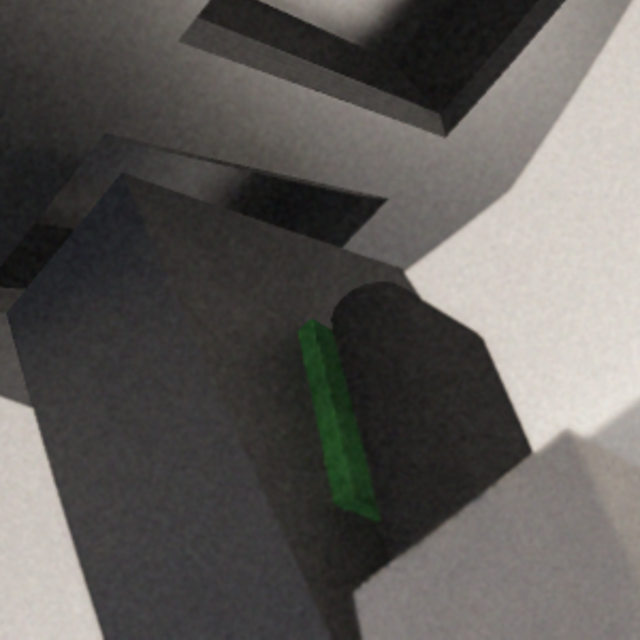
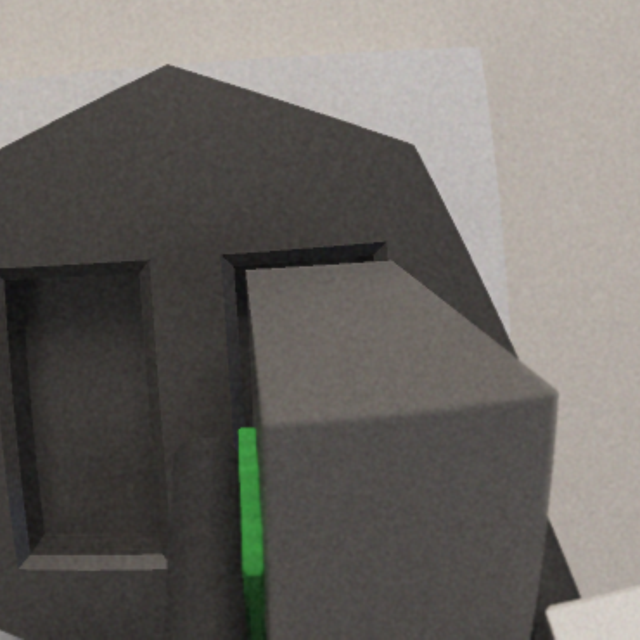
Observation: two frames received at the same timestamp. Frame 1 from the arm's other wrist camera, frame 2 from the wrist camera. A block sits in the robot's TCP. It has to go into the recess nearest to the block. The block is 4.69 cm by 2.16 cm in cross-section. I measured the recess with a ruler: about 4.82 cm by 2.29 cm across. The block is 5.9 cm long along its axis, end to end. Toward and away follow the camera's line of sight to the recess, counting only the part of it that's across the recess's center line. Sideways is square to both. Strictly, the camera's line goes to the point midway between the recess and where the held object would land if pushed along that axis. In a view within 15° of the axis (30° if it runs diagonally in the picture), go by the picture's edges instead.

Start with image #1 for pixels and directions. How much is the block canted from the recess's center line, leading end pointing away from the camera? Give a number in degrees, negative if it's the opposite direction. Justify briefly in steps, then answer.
If it were straight, the block would be seen about 64° from end-on
It's seen about 55° from end-on
Its tail end leans 64 - 55 = 9° toward the camera, so its leading end points away from the camera
So: 9

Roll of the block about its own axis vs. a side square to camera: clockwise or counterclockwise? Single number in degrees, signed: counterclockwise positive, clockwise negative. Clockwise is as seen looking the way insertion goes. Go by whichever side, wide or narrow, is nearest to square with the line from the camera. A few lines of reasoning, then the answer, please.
Across its leading end, its midline runs from (169, 348) to (284, 228)
Square to the camera, that would run from (141, 331) to (307, 250)
So it's rolled about 33° counterclockwise
So: 33

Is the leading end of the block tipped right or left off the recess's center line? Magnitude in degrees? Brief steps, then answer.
Leading end at (224, 291)
30 mm back along its center line: (332, 510)
If it were straight, that would be at (358, 509)
The difference has a component of 21.8 px left
At about 10.04 px/mm, that's 21.8 / 10.04 = 2.2 mm
Its tail end leans asin(2.2 / 30) = 4° that way, so its leading end points right
So: Right, 4 degrees

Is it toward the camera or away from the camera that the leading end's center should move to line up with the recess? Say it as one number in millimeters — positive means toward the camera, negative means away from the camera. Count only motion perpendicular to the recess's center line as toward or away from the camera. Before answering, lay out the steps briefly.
Image #1: leading end at (224, 291), recess at (204, 251)
Image #2: leading end at (323, 415), recess at (315, 409)
Let g be the gap along the axis, d the offset away from image #1's camera, and s the offset to the right in image #1
s ≈ -0.4 mm
In image #1 it looks 5.3 mm out along the axis: 0.88 g + 0.48 d = 5.3
In image #2 it looks 0.6 mm across the axis (right is positive): 0.86 d - 0.51 s = 0.6
Solving: g = 5.8 mm, d = 0.5 mm
So: 0.5

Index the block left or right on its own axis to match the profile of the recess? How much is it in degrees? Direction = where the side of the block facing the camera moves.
Left, 1 degree

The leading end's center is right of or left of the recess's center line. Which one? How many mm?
Left, 0.4 mm
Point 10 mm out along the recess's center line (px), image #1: (243, 316)
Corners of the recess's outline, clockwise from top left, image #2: (233, 266), (375, 254), (390, 539), (253, 553)
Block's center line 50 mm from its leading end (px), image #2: (386, 607)
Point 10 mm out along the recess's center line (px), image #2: (323, 422)
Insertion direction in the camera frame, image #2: [0.02, 0.12, 0.99]
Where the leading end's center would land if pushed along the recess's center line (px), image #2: (319, 408)
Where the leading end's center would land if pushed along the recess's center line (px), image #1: (202, 254)
